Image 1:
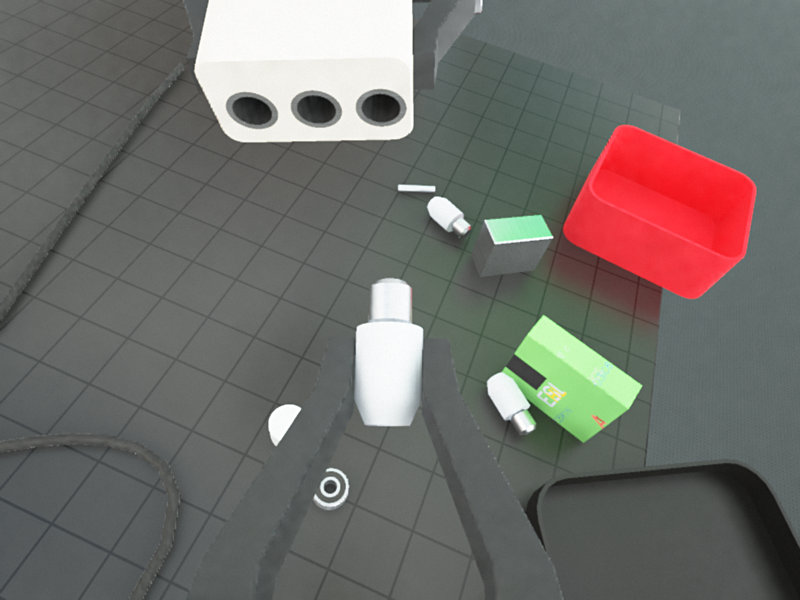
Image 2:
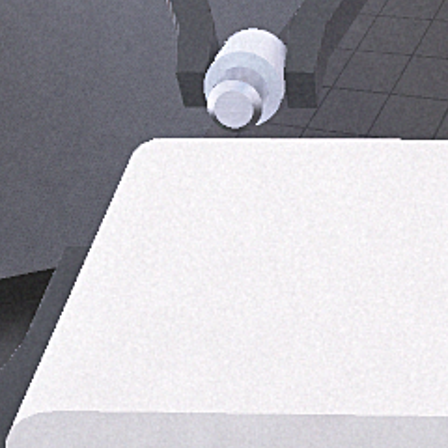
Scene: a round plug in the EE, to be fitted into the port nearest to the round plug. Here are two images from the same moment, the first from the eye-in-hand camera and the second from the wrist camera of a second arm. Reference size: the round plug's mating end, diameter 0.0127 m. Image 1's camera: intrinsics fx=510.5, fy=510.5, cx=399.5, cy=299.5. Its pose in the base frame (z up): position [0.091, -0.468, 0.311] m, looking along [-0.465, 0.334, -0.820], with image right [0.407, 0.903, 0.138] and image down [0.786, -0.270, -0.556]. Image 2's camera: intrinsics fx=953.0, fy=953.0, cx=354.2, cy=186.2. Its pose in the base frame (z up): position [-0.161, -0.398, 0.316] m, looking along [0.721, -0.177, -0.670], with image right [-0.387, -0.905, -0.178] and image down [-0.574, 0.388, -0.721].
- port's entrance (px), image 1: [381, 108]
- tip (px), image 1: [390, 283]
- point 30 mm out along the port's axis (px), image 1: [379, 183]
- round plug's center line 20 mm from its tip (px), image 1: [389, 350]
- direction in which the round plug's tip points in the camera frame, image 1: [0.02, -0.96, 0.27]
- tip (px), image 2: [233, 109]
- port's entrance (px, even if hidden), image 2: [202, 245]
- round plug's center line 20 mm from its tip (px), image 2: [246, 81]
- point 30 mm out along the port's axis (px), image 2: [227, 155]
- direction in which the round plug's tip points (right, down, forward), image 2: [-0.05, 0.41, -0.91]
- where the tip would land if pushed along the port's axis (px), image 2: [186, 274]
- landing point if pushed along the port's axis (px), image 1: [392, 121]
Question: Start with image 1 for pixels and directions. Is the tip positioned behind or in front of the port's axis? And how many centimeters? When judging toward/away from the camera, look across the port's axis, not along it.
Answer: 0.6 cm behind
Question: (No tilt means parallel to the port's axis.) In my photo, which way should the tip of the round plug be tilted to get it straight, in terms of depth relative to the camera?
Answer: Away from the camera
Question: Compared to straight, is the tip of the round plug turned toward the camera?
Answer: Yes
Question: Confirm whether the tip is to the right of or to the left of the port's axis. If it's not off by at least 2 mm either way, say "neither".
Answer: right
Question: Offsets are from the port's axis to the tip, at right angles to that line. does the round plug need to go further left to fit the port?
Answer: yes
